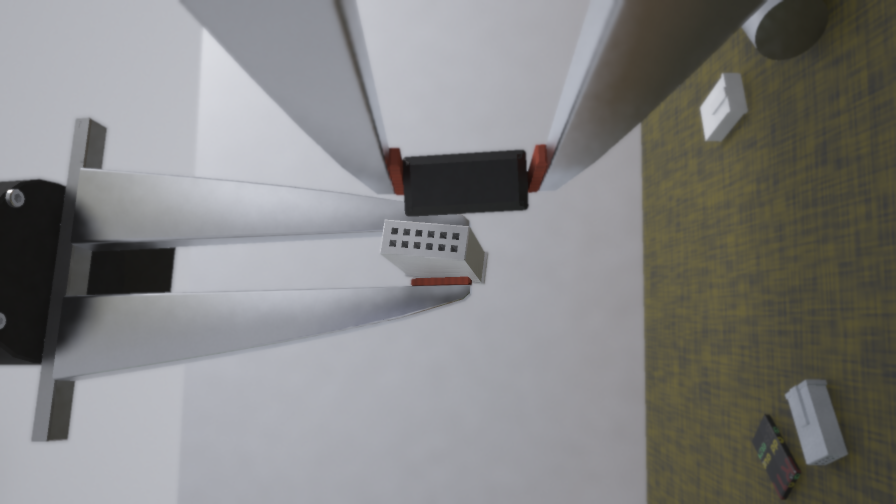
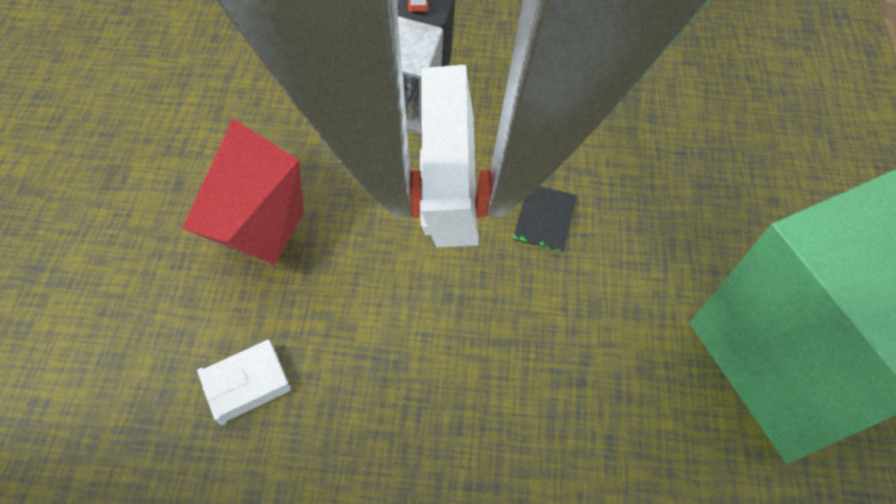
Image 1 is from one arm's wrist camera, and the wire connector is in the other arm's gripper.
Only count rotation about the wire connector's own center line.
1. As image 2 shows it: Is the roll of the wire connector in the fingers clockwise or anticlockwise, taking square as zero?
Anticlockwise
